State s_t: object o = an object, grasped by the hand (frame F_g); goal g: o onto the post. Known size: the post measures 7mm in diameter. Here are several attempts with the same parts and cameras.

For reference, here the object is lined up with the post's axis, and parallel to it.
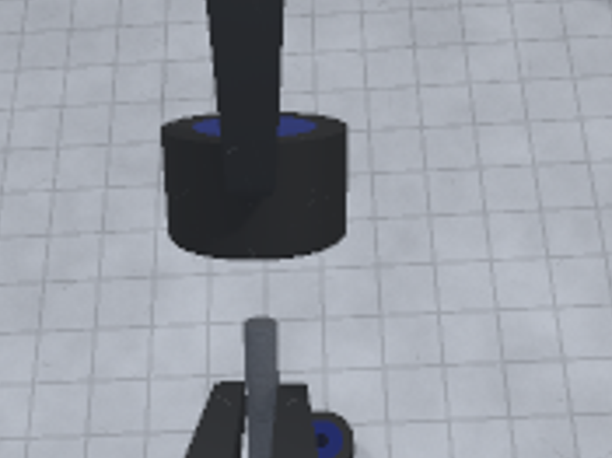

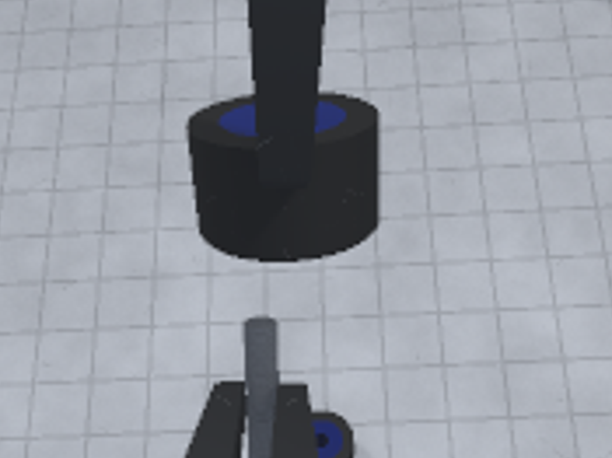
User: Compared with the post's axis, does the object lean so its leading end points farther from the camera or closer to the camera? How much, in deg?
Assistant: Farther, 7 deg
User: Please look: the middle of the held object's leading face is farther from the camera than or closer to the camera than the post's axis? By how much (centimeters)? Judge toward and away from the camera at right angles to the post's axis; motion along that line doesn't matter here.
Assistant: Closer, 0.26 cm
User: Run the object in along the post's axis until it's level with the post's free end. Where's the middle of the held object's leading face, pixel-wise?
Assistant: (290,327)

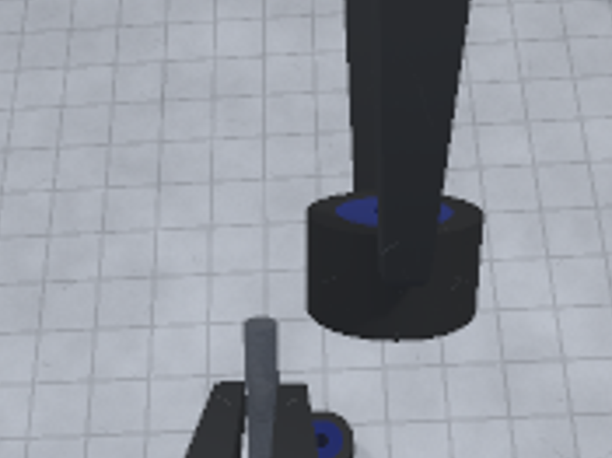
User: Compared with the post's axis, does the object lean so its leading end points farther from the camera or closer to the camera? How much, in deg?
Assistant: 0 deg
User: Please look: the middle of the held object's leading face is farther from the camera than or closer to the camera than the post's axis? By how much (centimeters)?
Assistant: Farther, 0.22 cm
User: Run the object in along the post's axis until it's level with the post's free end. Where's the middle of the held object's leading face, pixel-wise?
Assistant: (390,319)

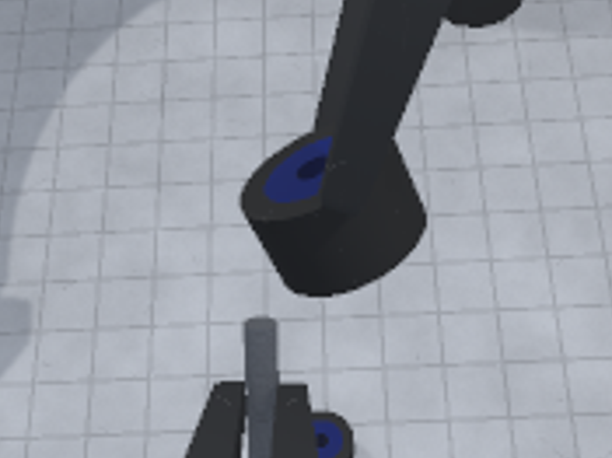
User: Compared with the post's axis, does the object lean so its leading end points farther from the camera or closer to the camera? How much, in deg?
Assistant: Farther, 15 deg
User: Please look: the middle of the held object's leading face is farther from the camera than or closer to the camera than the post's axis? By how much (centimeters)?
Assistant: Farther, 1.90 cm
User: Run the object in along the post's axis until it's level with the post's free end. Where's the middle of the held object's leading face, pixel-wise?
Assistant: (352,290)

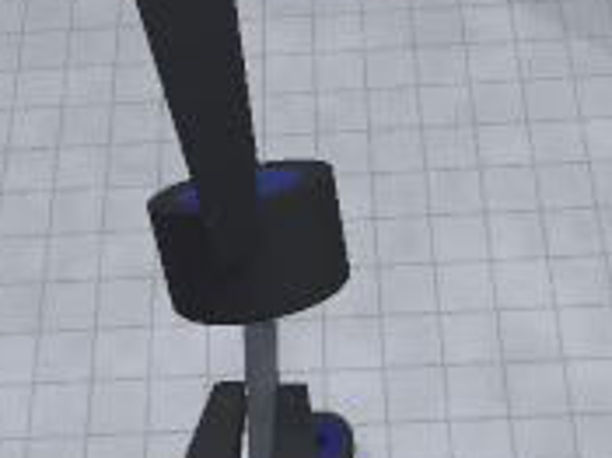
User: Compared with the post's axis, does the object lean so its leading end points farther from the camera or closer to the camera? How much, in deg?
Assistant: Closer, 1 deg
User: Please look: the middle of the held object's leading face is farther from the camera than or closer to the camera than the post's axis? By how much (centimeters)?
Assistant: Closer, 0.79 cm
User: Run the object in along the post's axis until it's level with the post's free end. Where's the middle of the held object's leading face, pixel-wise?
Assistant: (263,337)
